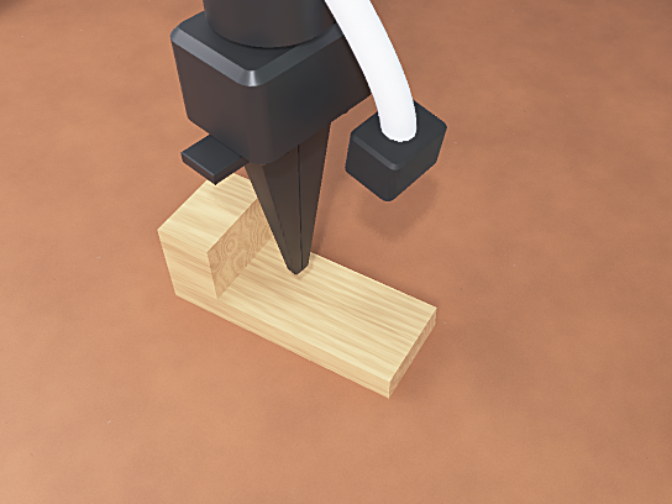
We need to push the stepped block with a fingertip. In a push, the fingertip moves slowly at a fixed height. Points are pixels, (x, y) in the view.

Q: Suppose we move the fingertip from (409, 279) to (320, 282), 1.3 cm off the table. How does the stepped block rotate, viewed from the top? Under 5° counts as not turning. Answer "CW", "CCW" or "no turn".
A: CW
